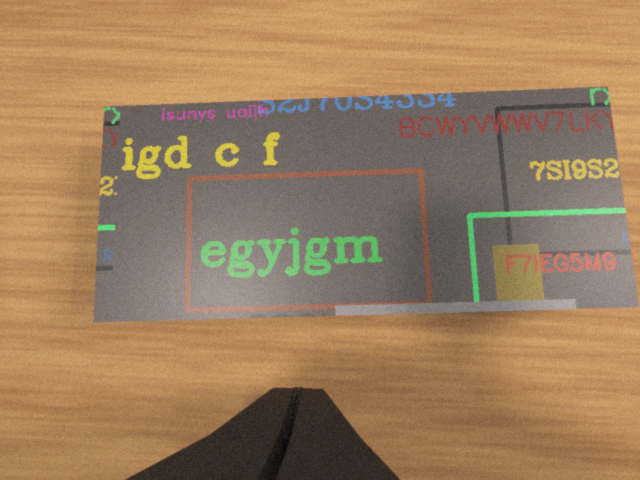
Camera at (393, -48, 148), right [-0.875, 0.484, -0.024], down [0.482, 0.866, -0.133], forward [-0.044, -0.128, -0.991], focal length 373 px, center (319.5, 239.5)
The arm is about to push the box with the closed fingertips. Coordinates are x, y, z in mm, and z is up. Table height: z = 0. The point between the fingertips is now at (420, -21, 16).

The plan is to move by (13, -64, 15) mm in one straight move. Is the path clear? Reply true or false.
false
